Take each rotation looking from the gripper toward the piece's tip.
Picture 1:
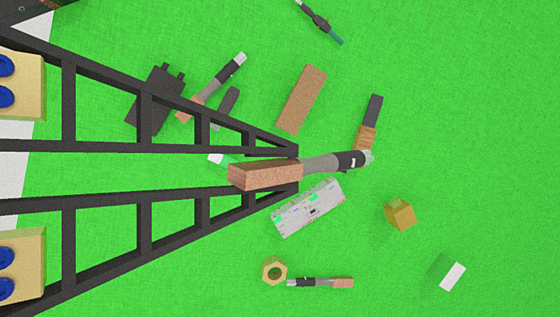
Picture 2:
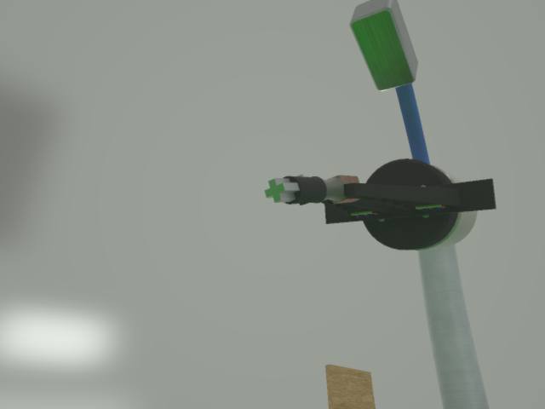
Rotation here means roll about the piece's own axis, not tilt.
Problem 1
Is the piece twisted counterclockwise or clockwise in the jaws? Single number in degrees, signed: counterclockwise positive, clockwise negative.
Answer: -12
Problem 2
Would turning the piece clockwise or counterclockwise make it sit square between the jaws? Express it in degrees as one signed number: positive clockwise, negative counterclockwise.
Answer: -12
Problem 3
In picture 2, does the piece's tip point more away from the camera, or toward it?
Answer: toward
